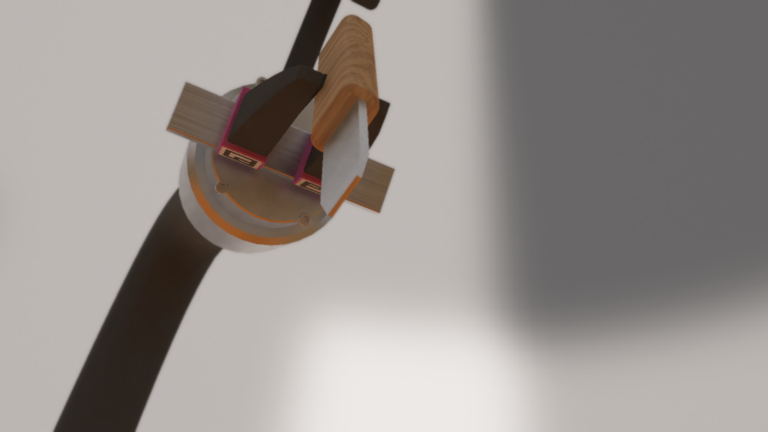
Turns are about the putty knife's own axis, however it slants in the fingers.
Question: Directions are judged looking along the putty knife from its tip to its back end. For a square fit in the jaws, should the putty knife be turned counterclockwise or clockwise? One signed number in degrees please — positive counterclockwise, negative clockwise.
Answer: +9
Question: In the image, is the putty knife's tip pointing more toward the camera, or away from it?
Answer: Toward
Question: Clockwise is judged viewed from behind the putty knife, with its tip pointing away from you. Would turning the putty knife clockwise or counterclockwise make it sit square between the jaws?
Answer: Clockwise
